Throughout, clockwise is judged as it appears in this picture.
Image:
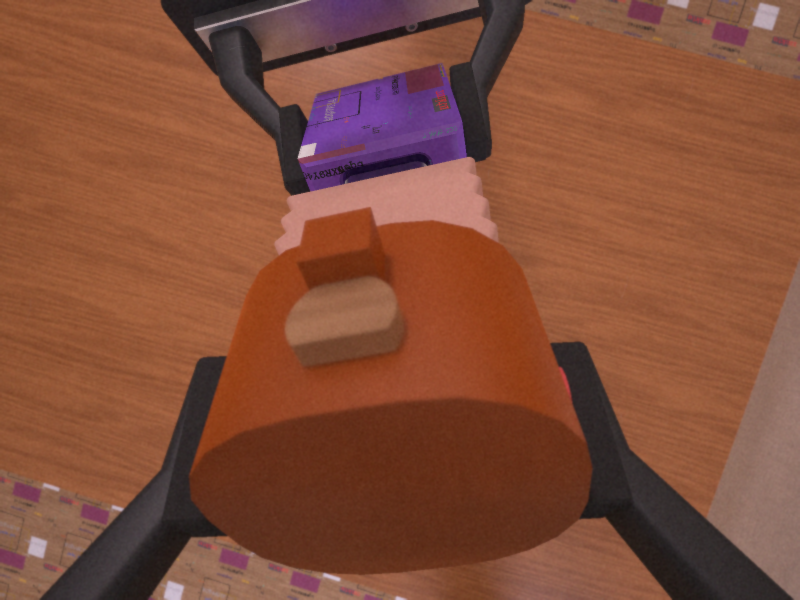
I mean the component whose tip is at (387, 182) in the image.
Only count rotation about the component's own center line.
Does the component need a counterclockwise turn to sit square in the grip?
no
